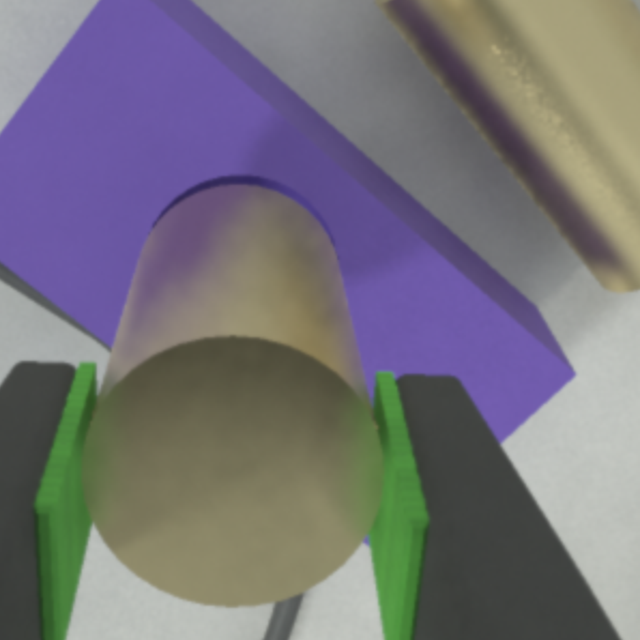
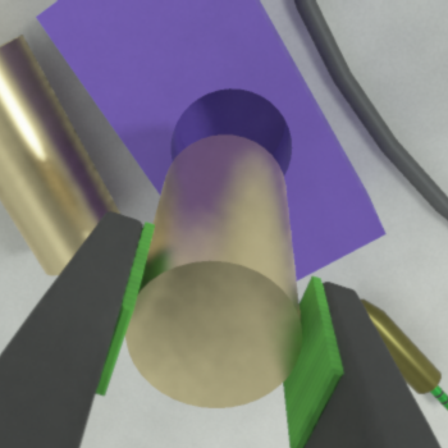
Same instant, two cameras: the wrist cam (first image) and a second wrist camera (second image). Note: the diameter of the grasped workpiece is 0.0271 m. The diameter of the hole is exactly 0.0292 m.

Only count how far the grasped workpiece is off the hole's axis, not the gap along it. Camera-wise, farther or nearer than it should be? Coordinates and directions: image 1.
Nearer

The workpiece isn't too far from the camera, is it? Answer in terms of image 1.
No, it isn't.

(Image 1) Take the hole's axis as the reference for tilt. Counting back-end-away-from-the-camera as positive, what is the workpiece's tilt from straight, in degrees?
-2 degrees

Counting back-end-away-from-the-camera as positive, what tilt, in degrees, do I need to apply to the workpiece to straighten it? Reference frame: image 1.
2 degrees
